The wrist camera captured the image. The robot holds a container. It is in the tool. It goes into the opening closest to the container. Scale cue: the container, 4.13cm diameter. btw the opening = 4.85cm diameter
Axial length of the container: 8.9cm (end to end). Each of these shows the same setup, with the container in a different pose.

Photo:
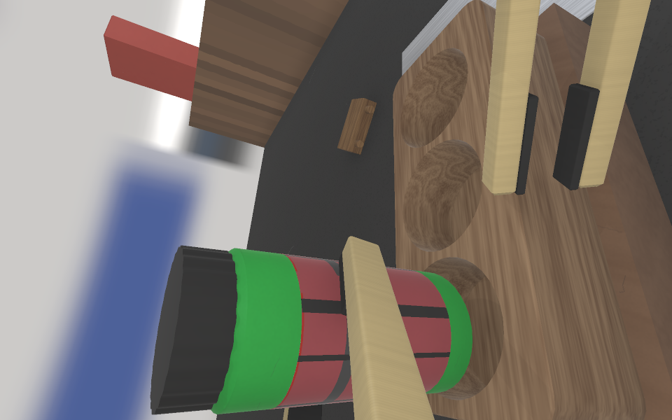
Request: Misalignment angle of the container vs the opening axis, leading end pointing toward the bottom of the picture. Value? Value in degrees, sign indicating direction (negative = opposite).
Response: -3.8
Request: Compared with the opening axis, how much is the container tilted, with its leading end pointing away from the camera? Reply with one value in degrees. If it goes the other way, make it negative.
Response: 5.6
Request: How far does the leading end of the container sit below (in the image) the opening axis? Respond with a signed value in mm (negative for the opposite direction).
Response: 2.7
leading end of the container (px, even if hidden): (429,329)
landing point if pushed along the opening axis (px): (437,330)

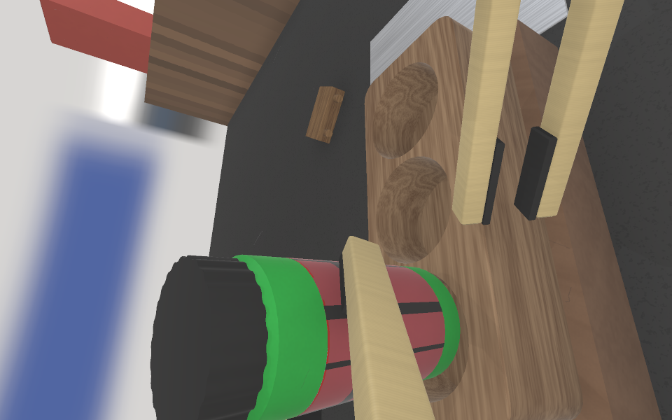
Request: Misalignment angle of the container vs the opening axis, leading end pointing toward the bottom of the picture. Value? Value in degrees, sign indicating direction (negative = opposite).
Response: -4.4
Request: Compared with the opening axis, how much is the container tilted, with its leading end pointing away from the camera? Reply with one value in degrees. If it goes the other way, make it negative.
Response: 11.0
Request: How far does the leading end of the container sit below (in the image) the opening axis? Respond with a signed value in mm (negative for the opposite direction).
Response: -4.4
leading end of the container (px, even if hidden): (413,320)
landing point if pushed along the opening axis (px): (421,320)
